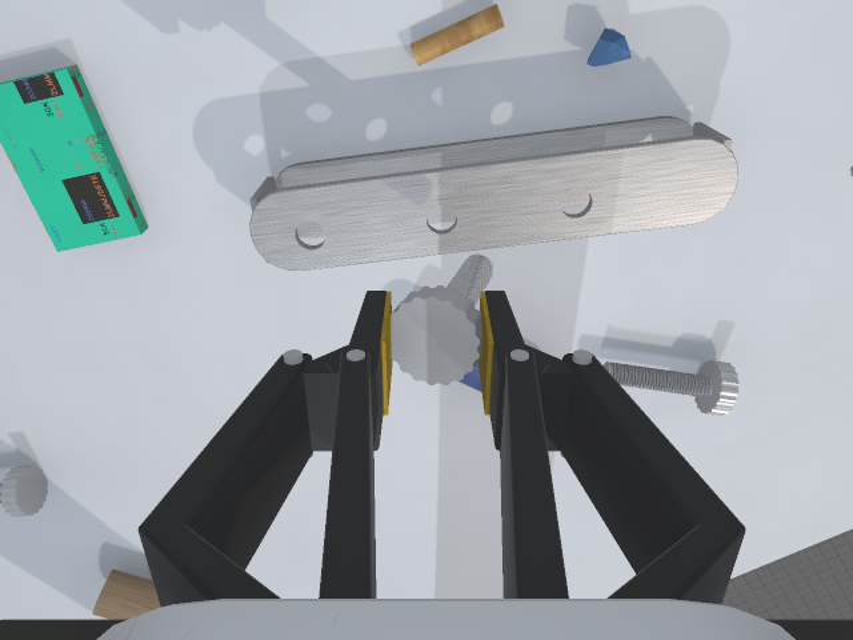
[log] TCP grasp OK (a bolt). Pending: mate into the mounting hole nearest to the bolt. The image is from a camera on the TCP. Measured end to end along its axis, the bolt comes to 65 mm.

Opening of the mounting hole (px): (441, 219)
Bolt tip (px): (478, 268)
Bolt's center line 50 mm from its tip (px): (445, 321)
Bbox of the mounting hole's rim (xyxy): [426, 204, 457, 234]
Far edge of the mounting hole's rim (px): (443, 234)
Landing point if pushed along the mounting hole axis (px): (473, 238)

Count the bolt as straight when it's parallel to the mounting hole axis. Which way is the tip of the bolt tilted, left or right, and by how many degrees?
Right, 15.4 degrees

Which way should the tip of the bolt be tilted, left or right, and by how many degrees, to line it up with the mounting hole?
Left, 15.4 degrees

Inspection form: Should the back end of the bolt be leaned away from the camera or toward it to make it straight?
The back end should be leaned 5.9° away from the camera.

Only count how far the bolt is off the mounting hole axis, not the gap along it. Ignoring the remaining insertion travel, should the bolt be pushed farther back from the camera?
No.
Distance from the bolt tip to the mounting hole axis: 15.8 mm
